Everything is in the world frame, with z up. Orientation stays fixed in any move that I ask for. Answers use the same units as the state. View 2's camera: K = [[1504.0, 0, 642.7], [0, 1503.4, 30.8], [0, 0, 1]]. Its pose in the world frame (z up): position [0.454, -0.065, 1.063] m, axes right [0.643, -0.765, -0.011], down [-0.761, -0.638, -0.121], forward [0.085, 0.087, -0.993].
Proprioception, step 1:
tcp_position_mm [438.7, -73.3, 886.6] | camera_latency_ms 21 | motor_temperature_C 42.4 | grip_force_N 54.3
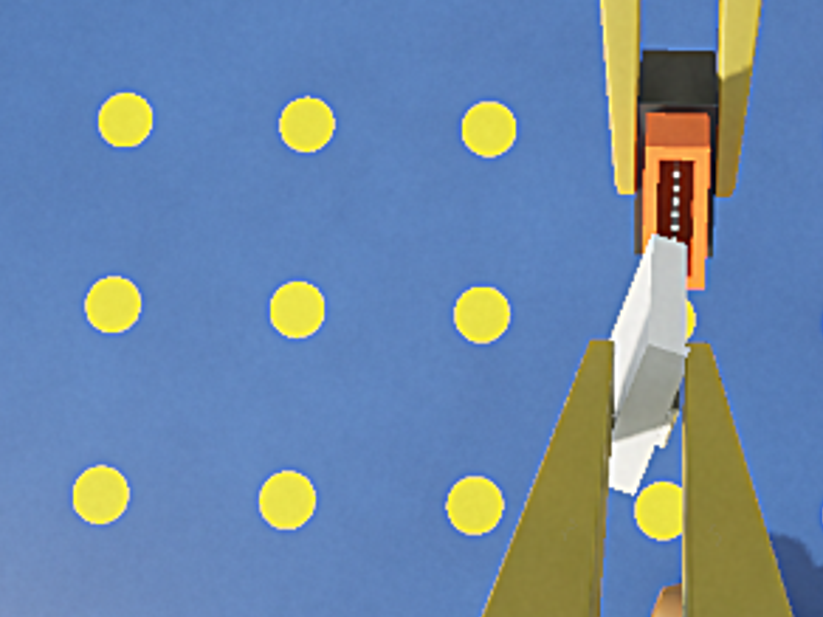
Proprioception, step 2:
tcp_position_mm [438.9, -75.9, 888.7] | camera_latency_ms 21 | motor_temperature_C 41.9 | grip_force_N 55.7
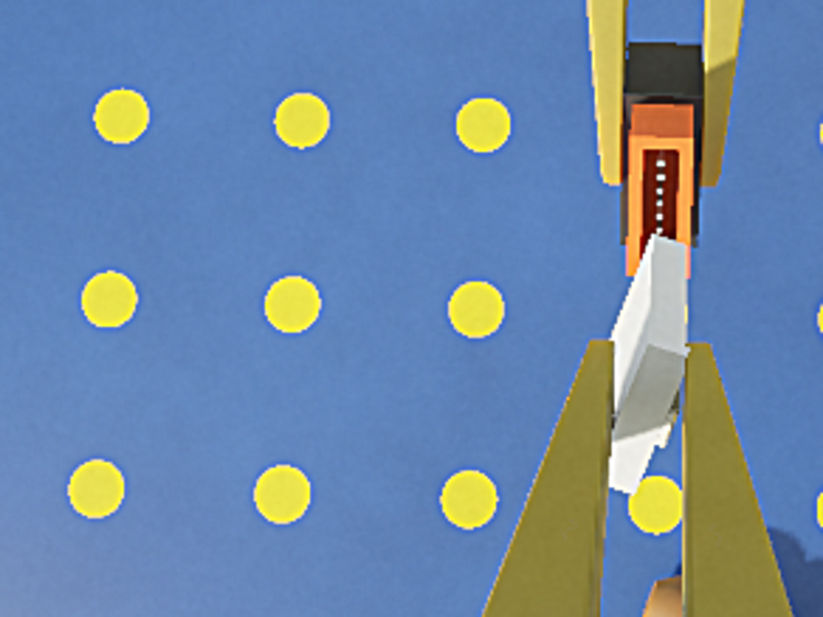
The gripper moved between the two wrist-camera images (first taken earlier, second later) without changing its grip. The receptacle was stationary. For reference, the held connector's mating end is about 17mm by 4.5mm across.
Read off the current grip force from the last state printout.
55.7 N
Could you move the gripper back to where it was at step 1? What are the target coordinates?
[438.7, -73.3, 886.6]
